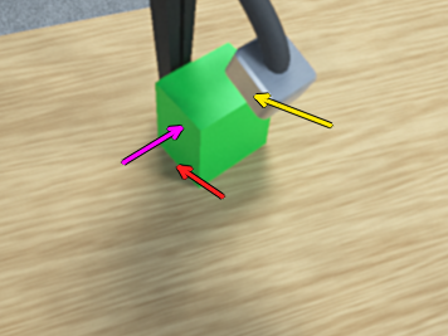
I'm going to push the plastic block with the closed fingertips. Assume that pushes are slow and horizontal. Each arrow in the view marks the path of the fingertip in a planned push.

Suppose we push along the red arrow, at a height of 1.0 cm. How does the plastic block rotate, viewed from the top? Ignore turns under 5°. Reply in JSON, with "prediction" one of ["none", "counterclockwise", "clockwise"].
{"prediction": "clockwise"}
